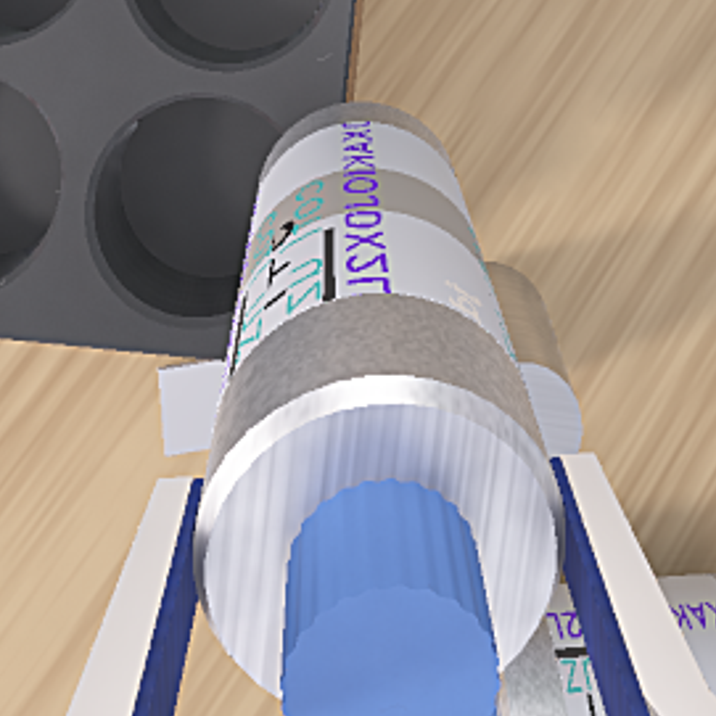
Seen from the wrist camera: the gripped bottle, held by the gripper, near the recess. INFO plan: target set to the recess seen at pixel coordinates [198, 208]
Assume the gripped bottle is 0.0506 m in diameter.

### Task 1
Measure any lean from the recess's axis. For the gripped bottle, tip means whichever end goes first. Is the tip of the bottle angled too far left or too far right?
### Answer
Too far left
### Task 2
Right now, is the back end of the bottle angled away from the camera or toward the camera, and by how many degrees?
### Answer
Away from the camera, 9.7 degrees
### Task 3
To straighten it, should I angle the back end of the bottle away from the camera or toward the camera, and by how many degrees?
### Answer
Toward the camera, 9.7 degrees
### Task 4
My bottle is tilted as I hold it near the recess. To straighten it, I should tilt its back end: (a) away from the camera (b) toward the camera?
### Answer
b
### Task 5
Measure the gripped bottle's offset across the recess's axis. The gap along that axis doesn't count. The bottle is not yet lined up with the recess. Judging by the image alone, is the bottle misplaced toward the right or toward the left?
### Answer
Toward the right
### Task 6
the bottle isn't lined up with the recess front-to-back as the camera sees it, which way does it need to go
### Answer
back, away from the camera
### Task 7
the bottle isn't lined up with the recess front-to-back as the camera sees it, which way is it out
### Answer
forward, toward the camera
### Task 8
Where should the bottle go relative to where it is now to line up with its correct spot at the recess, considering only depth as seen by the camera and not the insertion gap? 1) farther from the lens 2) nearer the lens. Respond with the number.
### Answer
1
